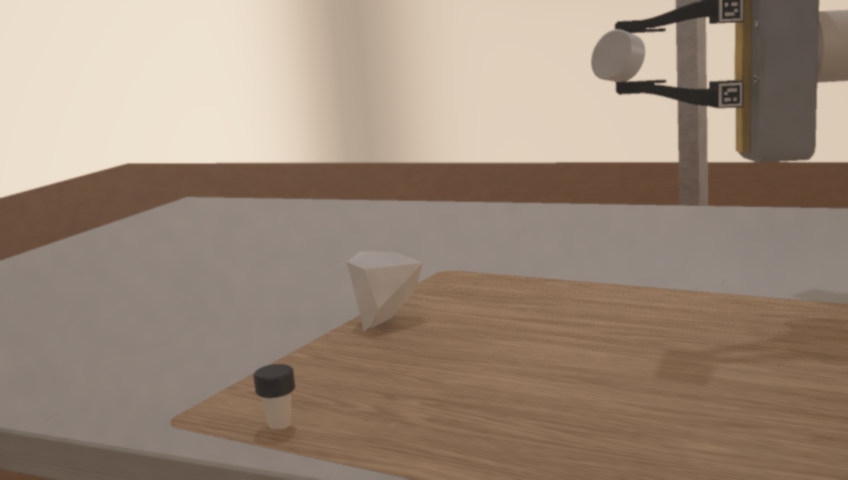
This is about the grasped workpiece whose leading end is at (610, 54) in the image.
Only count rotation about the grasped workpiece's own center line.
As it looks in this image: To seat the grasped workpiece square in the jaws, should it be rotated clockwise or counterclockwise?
counterclockwise
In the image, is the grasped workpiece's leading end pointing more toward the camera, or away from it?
toward
